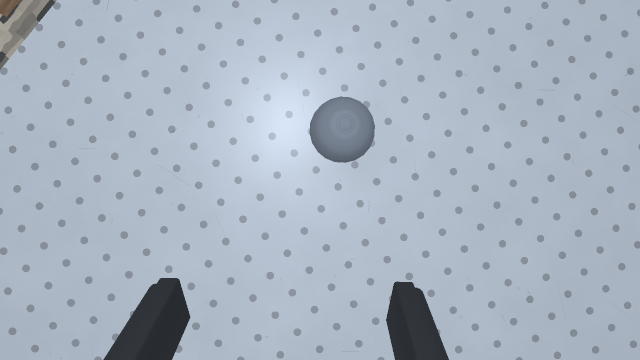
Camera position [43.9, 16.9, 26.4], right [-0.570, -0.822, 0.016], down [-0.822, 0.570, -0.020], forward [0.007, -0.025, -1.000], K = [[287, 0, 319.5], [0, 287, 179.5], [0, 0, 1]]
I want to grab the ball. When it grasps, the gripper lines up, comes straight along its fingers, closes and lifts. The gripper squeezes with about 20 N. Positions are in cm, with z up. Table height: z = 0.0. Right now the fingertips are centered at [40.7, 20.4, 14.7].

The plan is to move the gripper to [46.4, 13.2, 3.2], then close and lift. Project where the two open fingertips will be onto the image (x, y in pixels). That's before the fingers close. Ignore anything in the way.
[284, 133] and [385, 136]

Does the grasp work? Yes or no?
Yes
